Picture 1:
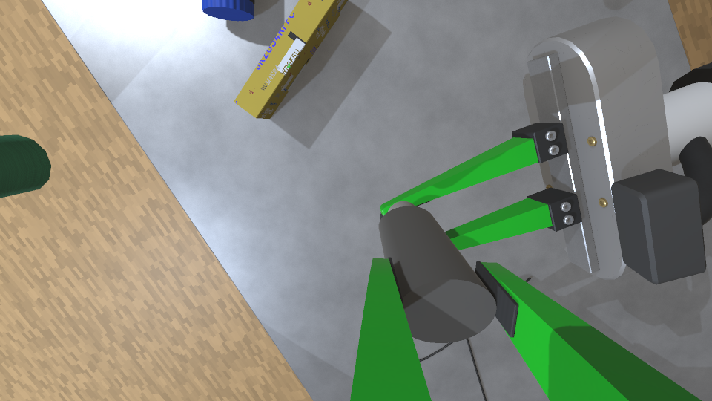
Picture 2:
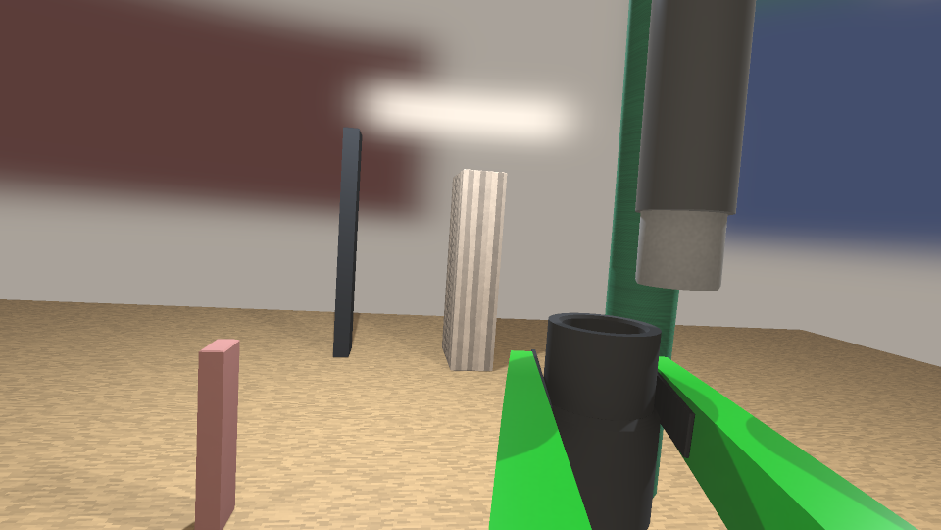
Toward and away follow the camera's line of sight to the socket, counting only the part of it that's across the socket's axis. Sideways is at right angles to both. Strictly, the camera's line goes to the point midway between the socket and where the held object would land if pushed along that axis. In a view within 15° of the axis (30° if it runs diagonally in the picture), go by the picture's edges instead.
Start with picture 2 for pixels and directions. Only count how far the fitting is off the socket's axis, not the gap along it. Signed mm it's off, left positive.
-13.2 mm
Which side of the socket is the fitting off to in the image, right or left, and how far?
Right, 13.2 mm
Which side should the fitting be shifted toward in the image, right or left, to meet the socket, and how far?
Left, 13.2 mm
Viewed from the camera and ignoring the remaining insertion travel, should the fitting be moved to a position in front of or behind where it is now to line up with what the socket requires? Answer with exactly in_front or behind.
in_front
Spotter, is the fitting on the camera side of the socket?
No
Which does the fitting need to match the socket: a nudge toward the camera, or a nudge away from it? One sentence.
It needs a nudge toward the camera.
